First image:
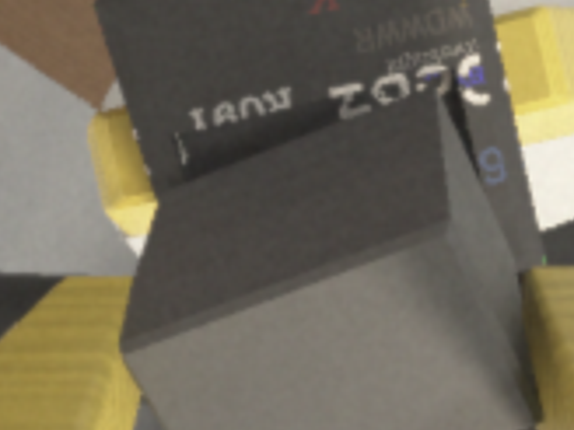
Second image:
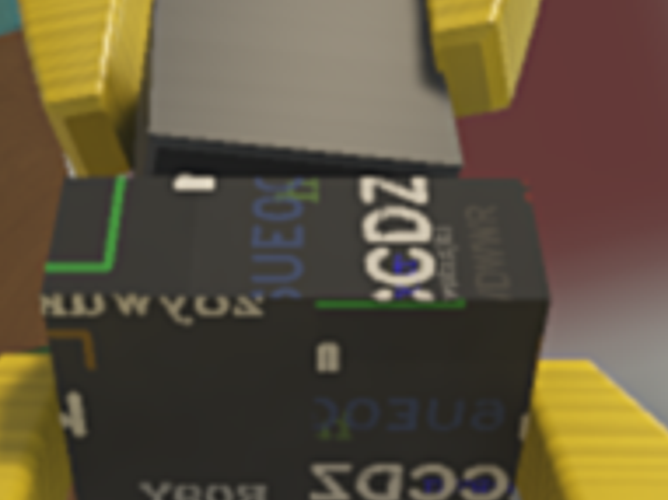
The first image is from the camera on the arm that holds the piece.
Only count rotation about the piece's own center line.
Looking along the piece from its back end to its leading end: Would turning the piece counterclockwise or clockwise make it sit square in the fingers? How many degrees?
clockwise, 23°
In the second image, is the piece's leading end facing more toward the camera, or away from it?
toward
